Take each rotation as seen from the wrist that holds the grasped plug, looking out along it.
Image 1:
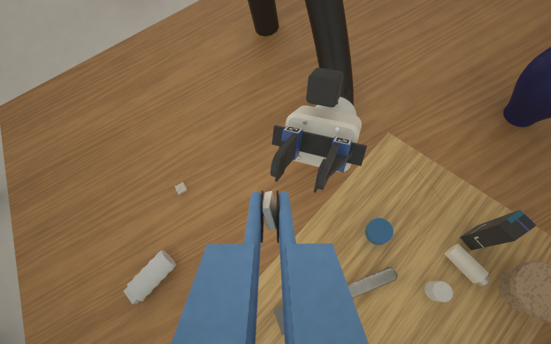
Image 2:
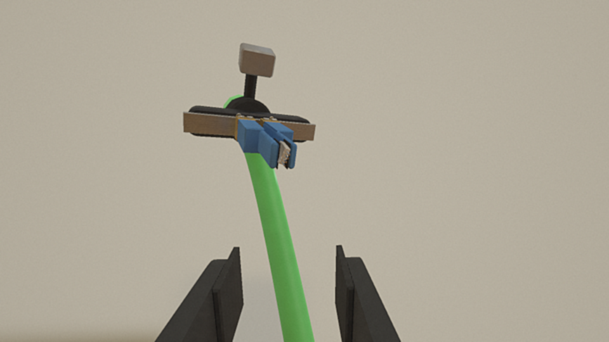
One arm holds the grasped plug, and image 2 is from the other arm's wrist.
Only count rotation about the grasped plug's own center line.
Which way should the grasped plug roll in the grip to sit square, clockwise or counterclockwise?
Clockwise
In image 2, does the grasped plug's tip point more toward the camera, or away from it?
Toward
